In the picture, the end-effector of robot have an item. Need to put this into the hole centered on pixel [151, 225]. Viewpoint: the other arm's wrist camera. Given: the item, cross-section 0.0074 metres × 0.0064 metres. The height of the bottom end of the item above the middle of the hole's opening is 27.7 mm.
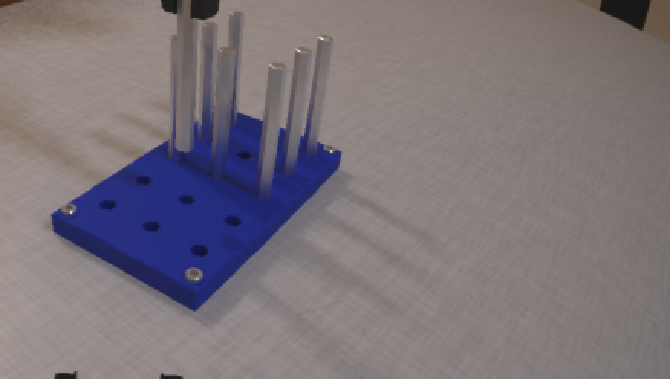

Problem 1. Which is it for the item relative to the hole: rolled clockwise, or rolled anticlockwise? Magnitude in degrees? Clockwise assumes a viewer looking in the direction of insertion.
Hard to tell from this view: somewhere between 24 deg clockwise and 9 deg anticlockwise. A closer look or another angle would help.
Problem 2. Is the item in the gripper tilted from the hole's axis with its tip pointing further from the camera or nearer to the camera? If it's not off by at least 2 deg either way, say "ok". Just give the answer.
ok
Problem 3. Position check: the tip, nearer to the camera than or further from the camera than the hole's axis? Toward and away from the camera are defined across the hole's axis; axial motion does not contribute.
Further
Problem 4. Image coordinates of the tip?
(184, 148)
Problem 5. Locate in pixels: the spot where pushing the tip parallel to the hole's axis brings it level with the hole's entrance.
(181, 204)
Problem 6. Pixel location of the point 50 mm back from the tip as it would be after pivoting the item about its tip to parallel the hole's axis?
(187, 31)
